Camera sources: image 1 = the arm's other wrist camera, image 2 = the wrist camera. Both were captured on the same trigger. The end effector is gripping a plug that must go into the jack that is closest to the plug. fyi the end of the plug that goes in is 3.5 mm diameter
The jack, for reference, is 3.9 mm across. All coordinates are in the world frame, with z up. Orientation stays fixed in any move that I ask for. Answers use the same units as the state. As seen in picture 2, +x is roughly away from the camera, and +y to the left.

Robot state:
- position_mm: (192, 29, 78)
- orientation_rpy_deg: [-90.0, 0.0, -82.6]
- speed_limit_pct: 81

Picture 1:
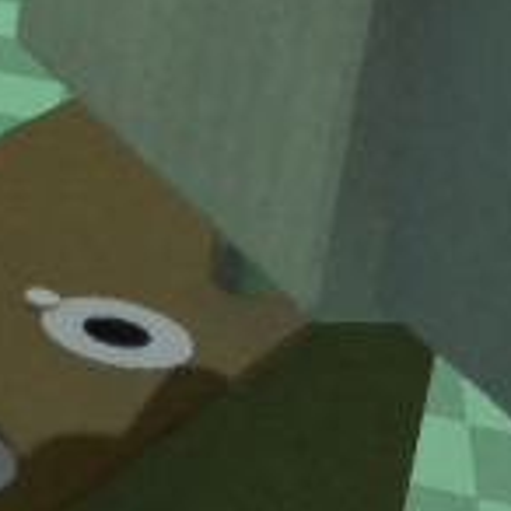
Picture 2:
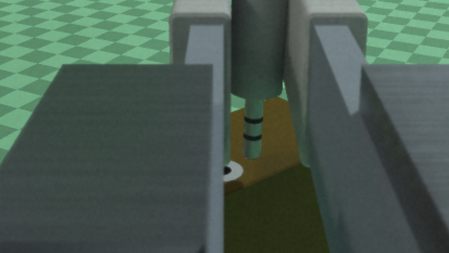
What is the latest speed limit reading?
81%
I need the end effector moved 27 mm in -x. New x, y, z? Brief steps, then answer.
Now at (192, 29, 78)
Move by (-27, 0, 0)
x: 192 - 27 = 165
y: 29 + 0 = 29
z: 78 + 0 = 78
Answer: (165, 29, 78)
